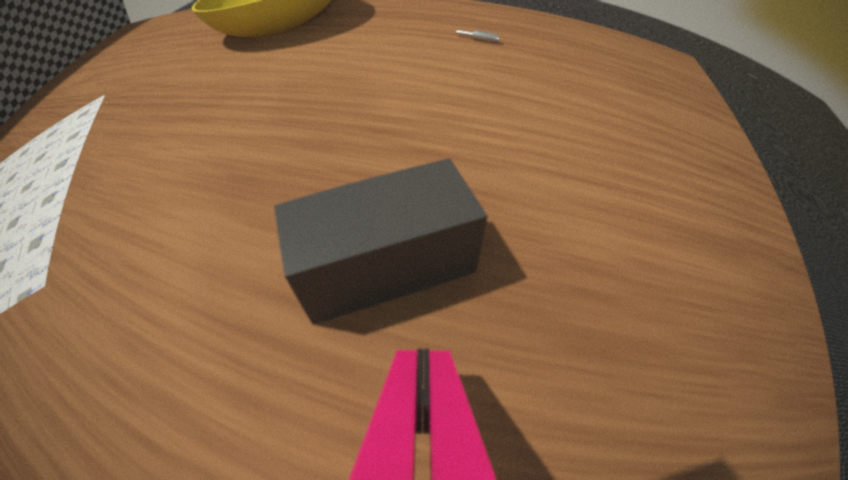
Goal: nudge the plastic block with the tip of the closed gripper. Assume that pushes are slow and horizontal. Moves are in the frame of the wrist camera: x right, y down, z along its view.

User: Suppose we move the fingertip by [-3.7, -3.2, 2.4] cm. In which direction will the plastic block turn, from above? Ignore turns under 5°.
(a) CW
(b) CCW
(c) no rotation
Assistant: a
